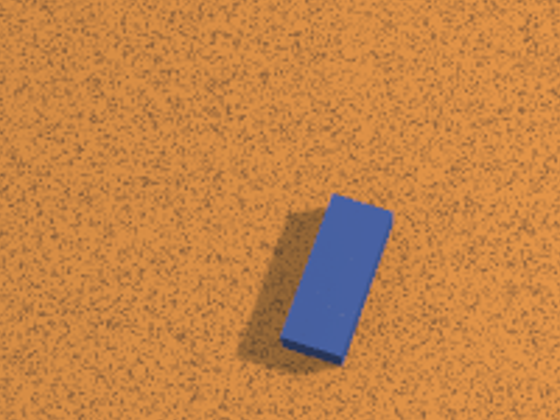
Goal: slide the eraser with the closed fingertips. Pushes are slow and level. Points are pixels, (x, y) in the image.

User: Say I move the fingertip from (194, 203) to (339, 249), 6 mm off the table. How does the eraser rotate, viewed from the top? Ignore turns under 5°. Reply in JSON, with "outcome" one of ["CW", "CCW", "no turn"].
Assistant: {"outcome": "CW"}
